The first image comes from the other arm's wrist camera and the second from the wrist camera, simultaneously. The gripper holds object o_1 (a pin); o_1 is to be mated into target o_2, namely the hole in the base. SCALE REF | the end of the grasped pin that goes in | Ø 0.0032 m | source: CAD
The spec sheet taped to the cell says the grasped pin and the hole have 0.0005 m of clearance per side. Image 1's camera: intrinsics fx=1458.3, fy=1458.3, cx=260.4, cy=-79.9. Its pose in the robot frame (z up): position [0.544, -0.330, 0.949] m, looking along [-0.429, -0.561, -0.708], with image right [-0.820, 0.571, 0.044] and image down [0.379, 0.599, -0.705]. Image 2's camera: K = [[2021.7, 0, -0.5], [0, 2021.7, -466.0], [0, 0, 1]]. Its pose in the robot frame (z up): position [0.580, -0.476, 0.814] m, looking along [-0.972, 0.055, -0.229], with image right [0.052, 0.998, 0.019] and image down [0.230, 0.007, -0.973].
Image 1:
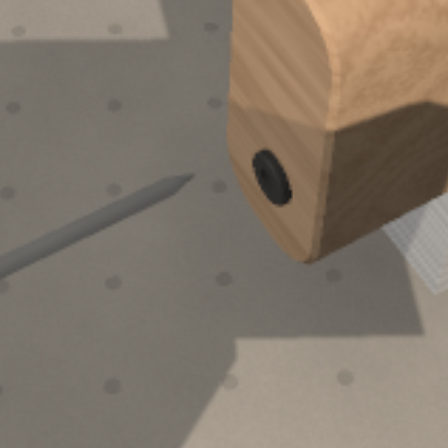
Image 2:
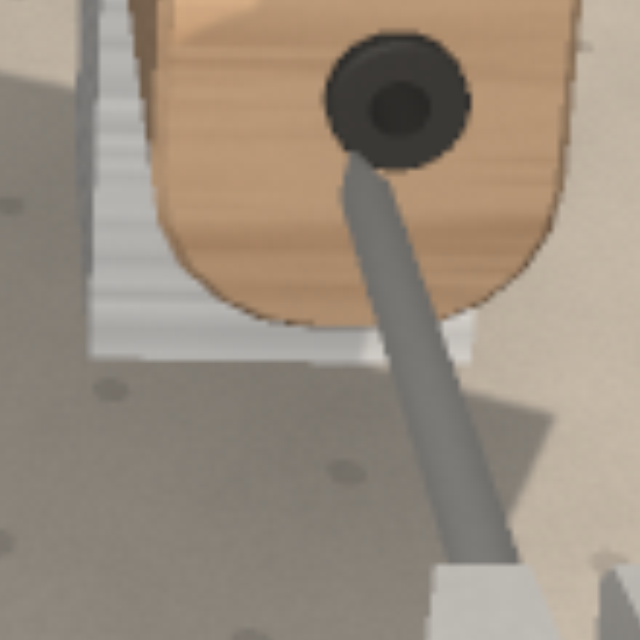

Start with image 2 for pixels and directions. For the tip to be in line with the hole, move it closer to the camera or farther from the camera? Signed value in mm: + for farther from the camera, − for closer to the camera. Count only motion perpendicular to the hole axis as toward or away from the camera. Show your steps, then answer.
Image 2: tip at (352, 154), hole at (400, 109)
Image 1: tip at (193, 174), hole at (266, 180)
Let g be the gap along the axis, d the offset away from image 2's camera, and s the offset to the right in image 2
s ≈ -3.9 mm
In image 2 it looks 1.6 mm out along the axis: 0.51 g + 0.86 d + 0.02 s = 1.6
In image 1 it looks 10.4 mm out along the axis: 0.94 g + 0.21 d - 0.26 s = 10.4
Solving: g = 11.0 mm, d = -4.6 mm
=> +4.6

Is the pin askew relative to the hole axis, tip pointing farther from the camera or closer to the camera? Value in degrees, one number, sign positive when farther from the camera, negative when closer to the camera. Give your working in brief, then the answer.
If it were straight, the pin would be seen about 32° from end-on
It's seen about 32° from end-on
Its tail end leans 32 - 32 = 0°
=> 0

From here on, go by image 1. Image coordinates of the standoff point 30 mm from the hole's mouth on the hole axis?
(107, 259)

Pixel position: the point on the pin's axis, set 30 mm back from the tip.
(28, 254)

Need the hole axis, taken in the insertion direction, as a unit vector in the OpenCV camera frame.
[0.85, -0.35, 0.40]

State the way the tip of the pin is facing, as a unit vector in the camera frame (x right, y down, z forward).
[0.85, -0.35, 0.40]

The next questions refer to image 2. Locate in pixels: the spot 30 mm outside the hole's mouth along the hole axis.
(506, 389)

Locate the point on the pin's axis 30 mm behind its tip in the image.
(457, 480)

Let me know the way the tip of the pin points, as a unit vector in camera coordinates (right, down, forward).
[0.00, -0.23, 0.97]

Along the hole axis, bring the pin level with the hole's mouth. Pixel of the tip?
(325, 68)

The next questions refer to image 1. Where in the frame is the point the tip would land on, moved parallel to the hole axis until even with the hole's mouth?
(250, 147)

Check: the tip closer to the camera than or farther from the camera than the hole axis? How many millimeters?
Farther, 0.1 mm

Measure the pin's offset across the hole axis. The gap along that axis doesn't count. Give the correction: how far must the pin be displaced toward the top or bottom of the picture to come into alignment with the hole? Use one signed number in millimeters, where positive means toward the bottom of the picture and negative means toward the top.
+6.1 mm

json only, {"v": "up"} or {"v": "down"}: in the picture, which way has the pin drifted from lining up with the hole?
{"v": "up"}
